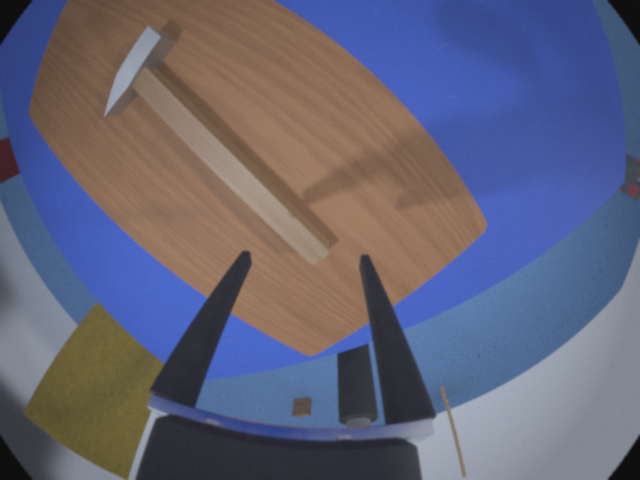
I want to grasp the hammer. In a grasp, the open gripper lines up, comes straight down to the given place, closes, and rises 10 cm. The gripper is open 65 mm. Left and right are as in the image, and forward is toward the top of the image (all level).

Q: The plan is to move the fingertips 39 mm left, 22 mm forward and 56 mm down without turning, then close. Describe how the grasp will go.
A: It swings in the fingers, since they grip too far from its center of mass.

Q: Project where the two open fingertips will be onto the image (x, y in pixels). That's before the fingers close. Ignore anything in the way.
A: [222, 195] and [300, 194]

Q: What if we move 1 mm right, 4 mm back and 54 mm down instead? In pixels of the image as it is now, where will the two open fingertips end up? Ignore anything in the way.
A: [271, 224] and [352, 227]

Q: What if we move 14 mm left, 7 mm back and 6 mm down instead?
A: [234, 260] and [334, 264]

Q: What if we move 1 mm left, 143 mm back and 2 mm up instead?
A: [277, 375] and [342, 378]

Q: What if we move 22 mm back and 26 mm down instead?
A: [264, 263] and [352, 266]
